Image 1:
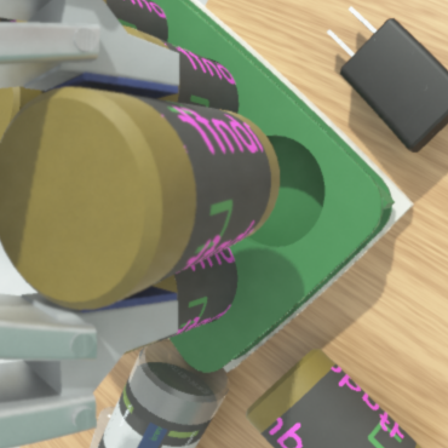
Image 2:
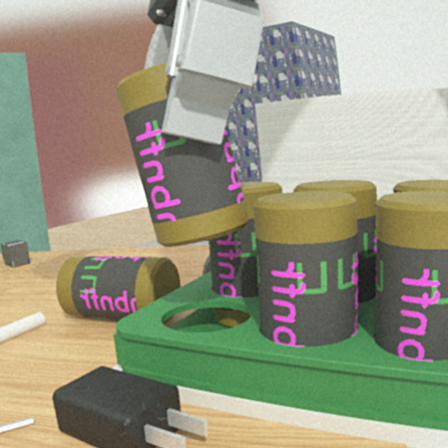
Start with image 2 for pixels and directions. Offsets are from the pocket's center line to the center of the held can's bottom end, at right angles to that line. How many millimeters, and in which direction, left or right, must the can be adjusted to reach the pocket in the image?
1.9 mm, left
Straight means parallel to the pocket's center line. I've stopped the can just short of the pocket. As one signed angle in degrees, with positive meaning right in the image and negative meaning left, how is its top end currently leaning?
-9°
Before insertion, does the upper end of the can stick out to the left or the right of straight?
left
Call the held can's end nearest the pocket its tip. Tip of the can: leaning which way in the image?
Right
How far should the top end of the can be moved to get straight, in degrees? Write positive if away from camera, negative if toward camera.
-3°
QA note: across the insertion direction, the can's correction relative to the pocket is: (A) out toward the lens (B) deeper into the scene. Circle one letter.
B
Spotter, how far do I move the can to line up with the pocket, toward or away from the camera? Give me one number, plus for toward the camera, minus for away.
-3.9 mm
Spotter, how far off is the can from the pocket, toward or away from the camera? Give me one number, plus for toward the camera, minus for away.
+3.9 mm
